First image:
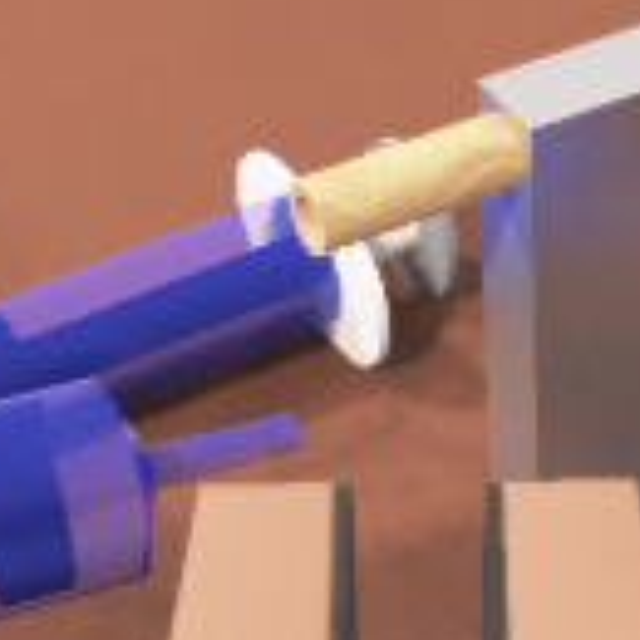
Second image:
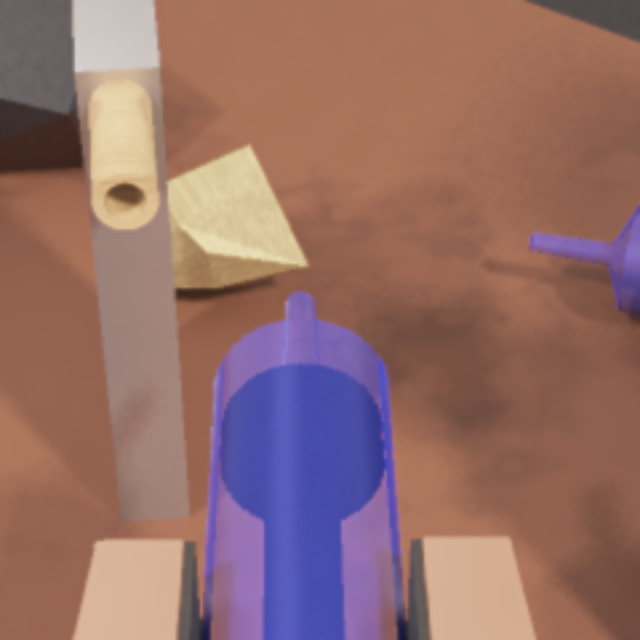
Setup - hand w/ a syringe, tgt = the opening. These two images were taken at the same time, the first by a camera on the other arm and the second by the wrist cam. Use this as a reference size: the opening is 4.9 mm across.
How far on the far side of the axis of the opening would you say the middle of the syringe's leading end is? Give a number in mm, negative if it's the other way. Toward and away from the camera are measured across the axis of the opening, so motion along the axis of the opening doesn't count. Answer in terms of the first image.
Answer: -9.6
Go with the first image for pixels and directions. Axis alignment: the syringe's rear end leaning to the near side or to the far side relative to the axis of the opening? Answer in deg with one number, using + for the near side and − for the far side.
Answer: -3
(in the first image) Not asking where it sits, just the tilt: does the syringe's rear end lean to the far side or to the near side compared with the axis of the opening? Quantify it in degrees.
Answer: Far side, 3°
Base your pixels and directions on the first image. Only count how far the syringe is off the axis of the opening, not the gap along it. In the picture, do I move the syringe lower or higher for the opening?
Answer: Move it higher in the picture.
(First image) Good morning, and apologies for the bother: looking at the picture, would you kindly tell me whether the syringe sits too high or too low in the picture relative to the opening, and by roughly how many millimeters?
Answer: Too low, by 17.9 mm
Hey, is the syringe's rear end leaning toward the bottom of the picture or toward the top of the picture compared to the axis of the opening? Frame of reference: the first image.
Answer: Up
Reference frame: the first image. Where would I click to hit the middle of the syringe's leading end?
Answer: (295, 431)
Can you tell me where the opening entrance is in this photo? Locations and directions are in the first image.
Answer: (307, 218)
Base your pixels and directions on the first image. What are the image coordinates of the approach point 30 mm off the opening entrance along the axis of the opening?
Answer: (10, 322)
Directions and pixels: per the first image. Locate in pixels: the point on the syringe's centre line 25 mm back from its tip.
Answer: (25, 503)
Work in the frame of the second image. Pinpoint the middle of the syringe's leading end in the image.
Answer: (300, 304)
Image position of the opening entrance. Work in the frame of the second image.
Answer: (125, 201)
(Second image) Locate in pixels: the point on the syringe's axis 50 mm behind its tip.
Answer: (303, 610)
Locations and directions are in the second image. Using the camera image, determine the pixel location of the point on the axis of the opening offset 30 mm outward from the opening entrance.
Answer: (133, 362)
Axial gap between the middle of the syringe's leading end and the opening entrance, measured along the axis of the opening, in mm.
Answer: 11.4 mm
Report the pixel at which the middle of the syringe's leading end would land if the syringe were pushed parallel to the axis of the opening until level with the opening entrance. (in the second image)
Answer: (290, 247)
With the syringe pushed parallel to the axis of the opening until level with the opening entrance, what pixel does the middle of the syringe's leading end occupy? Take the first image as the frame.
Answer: (407, 388)
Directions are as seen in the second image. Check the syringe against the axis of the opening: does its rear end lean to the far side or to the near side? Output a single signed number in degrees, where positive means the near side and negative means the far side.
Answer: 3
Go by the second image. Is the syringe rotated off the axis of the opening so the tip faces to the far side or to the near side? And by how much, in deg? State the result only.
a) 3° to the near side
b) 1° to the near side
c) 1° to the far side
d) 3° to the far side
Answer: d
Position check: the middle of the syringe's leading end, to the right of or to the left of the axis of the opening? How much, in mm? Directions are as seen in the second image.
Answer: Right, 18.3 mm
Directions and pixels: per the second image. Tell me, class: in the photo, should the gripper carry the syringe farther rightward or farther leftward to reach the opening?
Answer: It should carry it farther leftward.
